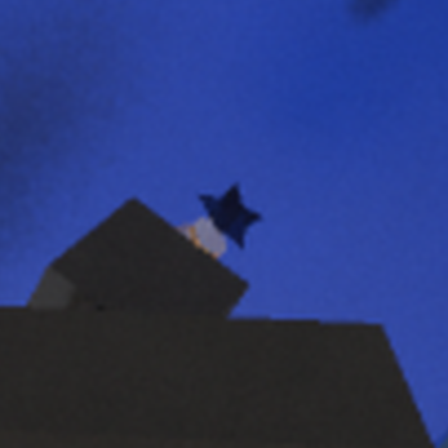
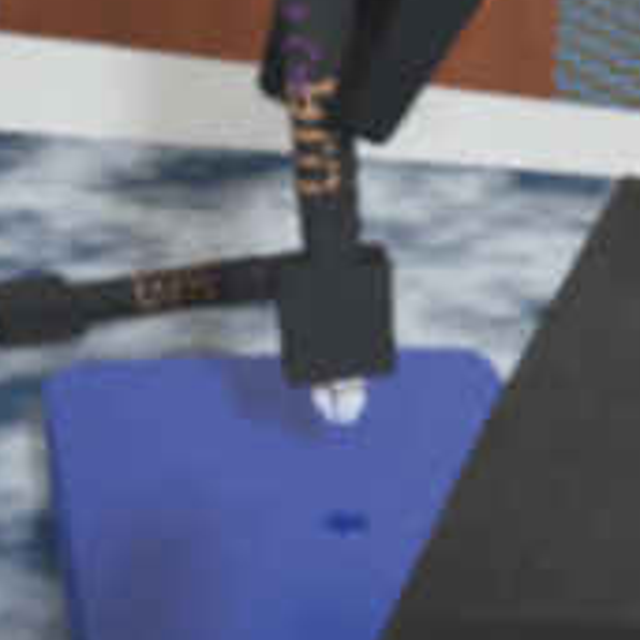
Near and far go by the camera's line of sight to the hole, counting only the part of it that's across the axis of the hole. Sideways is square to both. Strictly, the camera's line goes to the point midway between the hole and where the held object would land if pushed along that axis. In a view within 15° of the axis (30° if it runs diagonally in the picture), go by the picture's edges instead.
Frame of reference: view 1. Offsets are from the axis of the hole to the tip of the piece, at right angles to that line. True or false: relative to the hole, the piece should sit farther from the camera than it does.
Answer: True
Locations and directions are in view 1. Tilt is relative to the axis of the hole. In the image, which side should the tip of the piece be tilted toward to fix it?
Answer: Left
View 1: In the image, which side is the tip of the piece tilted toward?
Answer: Right
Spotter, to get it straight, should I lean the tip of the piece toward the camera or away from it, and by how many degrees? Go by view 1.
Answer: Away from the camera, 4°
